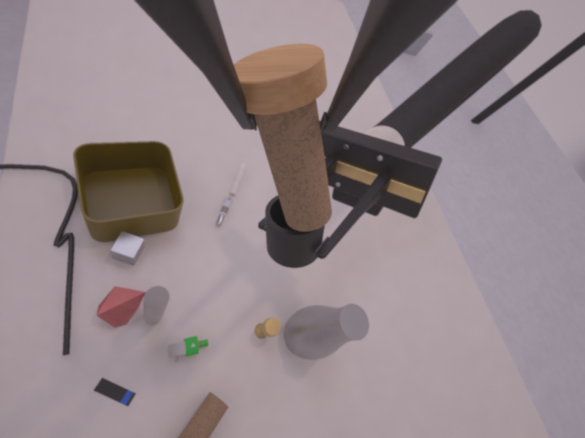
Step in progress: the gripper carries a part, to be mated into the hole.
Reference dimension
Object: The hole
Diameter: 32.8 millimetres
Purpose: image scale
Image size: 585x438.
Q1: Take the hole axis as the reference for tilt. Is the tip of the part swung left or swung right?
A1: It's swung right.
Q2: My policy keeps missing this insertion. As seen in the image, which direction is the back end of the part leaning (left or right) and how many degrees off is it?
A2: Left, 13 degrees
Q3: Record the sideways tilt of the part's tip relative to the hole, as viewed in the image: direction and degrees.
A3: Right, 13°
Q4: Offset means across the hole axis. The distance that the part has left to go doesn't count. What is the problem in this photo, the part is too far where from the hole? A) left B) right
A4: B
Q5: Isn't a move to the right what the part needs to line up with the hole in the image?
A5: No
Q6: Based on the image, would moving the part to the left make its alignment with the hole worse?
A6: No
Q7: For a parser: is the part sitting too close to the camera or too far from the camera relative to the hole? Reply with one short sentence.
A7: It is too close to the camera.
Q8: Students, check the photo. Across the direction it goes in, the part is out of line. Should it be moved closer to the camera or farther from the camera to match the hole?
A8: Farther
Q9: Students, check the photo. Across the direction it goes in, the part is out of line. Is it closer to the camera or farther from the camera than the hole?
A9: Closer
